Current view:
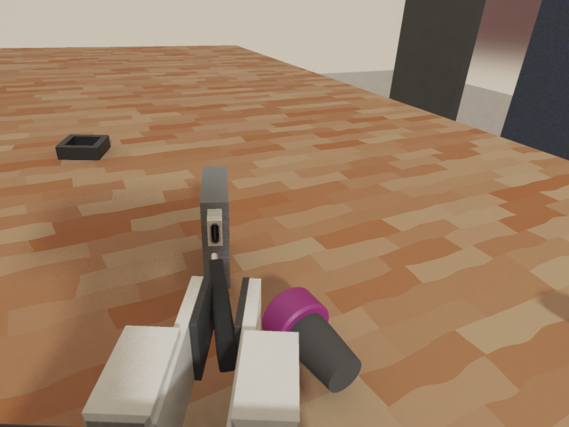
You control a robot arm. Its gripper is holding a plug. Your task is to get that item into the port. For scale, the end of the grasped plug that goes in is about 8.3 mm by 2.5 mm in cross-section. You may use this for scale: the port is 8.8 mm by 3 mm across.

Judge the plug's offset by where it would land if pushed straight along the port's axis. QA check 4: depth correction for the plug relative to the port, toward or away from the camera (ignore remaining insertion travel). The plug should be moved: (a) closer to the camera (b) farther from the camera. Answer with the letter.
a
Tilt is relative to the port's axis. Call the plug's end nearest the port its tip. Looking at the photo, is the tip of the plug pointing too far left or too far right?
It's pointing too far left.
